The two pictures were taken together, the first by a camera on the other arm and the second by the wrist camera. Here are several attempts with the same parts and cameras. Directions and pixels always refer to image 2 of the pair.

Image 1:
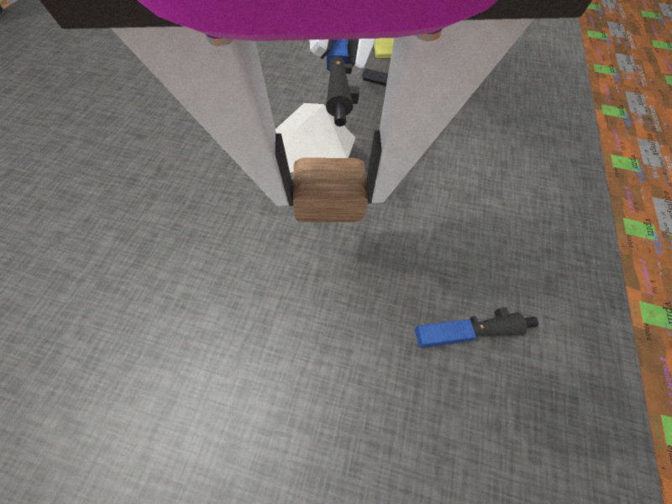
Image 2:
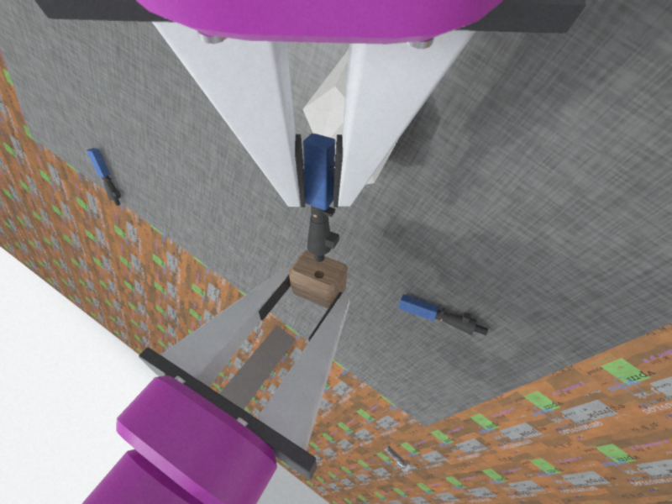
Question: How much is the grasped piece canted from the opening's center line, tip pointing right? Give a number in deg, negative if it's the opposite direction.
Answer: 0

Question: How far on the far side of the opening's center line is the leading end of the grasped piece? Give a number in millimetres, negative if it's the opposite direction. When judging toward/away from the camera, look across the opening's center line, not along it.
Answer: -4.7

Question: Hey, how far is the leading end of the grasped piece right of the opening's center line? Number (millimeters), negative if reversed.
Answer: +0.2

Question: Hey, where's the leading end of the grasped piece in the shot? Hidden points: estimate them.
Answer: (319, 258)

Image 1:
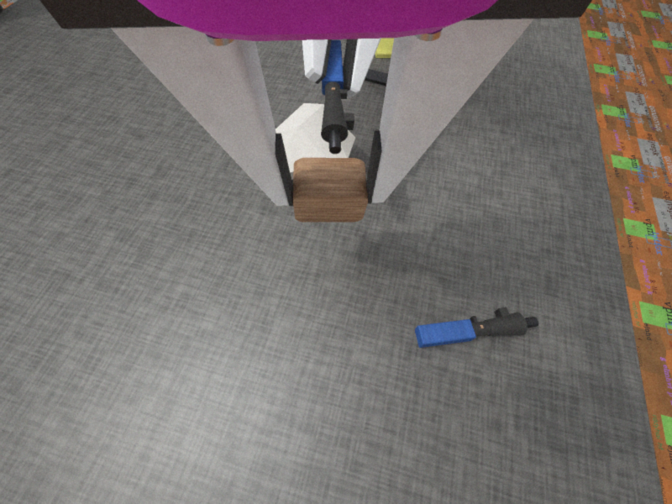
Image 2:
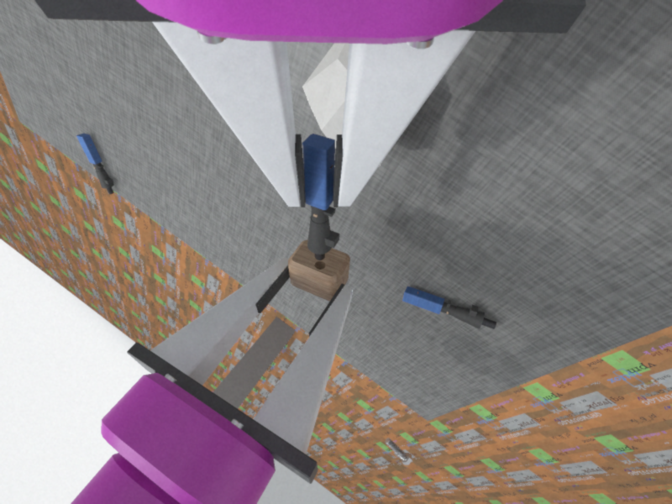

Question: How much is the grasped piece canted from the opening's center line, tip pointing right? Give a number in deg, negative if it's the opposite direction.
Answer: 0

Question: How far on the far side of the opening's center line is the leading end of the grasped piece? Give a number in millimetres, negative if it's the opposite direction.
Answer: -0.1

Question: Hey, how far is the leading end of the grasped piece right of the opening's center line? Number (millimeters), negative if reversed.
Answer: -0.1

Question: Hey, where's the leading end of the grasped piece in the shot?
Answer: (319, 256)
